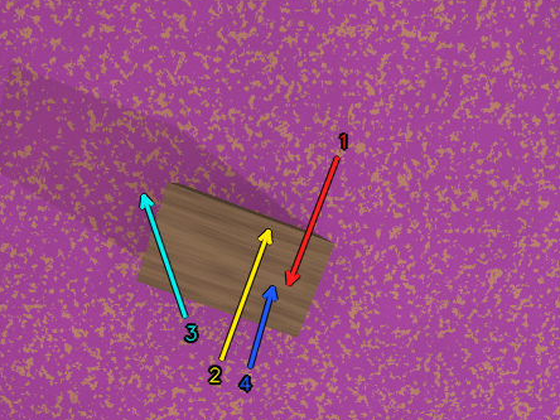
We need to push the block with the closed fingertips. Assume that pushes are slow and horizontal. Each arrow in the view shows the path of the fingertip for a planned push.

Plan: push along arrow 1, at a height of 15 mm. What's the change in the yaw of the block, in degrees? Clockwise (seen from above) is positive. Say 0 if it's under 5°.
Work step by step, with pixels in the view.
The push goes from (337, 158) to (289, 283).
In the view, it goes mostly down.
The center of mass is at (235, 256).
The push's line passes right of the center of mass.
Pushing down, right of the center of mass, turns it clockwise.
Answer: 41
